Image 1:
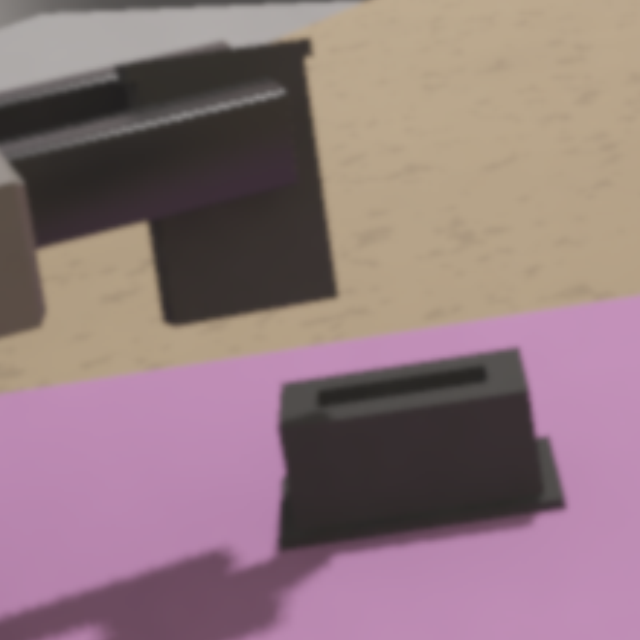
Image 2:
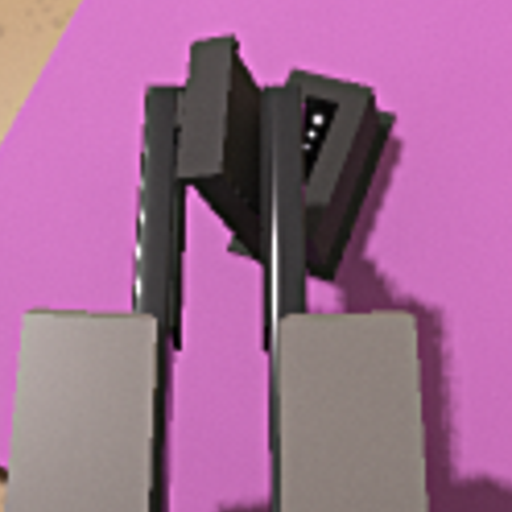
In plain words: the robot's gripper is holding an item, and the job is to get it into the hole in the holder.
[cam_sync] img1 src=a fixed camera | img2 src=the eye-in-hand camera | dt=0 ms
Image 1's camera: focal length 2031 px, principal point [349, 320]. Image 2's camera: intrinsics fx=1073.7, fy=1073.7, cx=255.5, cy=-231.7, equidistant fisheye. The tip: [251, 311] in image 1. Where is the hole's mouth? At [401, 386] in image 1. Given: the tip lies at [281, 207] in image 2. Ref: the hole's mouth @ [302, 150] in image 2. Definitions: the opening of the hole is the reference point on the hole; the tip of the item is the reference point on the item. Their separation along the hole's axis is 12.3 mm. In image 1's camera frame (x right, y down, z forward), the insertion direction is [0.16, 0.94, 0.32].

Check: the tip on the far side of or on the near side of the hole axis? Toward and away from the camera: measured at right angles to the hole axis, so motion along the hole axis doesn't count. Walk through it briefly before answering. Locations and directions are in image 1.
Image 1: tip at [251, 311], hole at [401, 386]
Image 2: tip at [281, 207], hole at [302, 150]
Let g be the gap along the axis, d the offset away from image 1's camera, and s the offset to the right in image 1
s ≈ -14.2 mm
In image 1 it looks 10.2 mm out along the axis: 0.94 g + 0.35 d + 0.01 s = 10.2
In image 2 it looks -5.1 mm across the axis (right is positive): -0.83 d + 0.56 s = -5.1
Solving: g = 12.3 mm, d = -3.4 mm
Answer: near side
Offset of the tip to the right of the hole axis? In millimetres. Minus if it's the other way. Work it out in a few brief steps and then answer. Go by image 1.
Tip at [251, 311], hole at [401, 386]
Gap along the axis ≈ 12.3 mm
Pushed straight in, it lands at [271, 420]
Its miss has a component of 133.7 px left
Scale that way ≈ 9.41 px/mm
Offset = 133.7 / 9.41 = 14.2 mm
Answer: -14.2
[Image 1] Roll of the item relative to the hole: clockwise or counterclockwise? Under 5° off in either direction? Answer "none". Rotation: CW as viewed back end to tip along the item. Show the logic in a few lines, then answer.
Across its tip, its midline runs from [167, 326] to [333, 296]
Matched to the hole, that would run from [165, 323] to [337, 299]
So it's rolled about 20° counterclockwise
Answer: counterclockwise
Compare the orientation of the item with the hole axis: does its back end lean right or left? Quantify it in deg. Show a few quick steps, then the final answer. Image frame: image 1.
Tip at [251, 311]
20 mm back along its center line: [222, 119]
If it were straight, that would be at [216, 124]
The difference has a component of 6.3 px right
At about 9.87 px/mm, that's 6.3 / 9.87 = 0.6 mm
Its back end leans asin(0.6 / 20) = 2° that way, so its tip points left
Answer: right, 2°
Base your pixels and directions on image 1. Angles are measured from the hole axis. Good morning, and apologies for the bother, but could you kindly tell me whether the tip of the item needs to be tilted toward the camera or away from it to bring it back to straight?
Away
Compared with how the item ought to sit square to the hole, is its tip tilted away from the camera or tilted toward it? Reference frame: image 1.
Toward it
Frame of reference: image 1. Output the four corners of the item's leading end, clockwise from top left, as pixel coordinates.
[161, 324], [325, 295], [340, 298], [173, 328]
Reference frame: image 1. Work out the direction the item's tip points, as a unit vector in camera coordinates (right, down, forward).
[0.14, 0.98, 0.13]
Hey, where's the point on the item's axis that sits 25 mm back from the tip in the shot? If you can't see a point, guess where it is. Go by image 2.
[211, 112]
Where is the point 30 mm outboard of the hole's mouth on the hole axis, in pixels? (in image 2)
[268, 50]
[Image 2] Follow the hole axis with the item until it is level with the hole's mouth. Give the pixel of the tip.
[295, 238]
